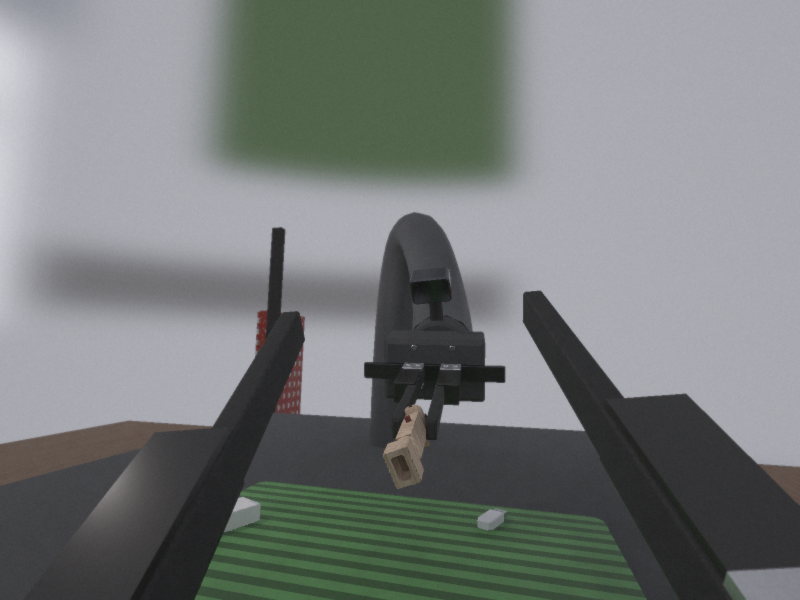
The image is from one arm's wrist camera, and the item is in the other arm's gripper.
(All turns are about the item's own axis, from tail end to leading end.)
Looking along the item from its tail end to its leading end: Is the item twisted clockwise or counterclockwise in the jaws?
clockwise
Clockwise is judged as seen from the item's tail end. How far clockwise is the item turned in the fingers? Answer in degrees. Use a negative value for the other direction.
22
